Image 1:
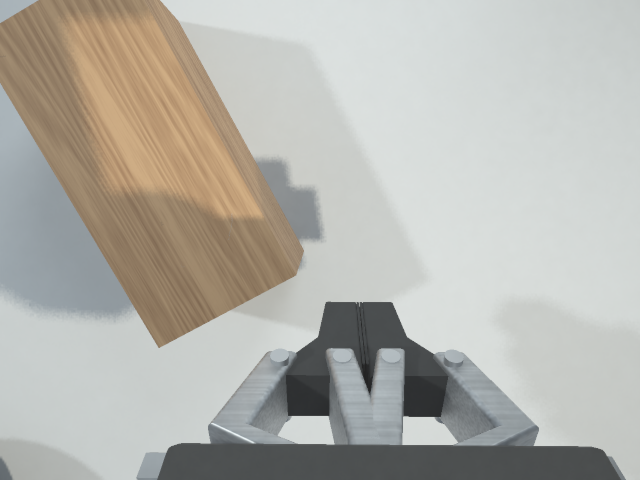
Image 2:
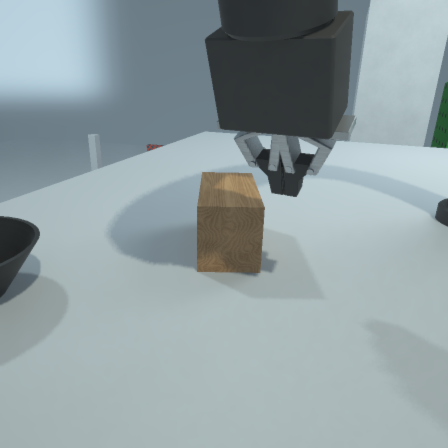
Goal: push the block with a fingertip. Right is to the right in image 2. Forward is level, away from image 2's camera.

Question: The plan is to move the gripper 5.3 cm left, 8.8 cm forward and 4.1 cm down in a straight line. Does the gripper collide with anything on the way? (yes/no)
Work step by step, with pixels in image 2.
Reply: Path of the gripper's tip: (286, 189) to (217, 203)
Height above the table: 8.1 cm to 4.0 cm
After 4.9 cm, a finger hits the block at (245, 201).
Answer: yes
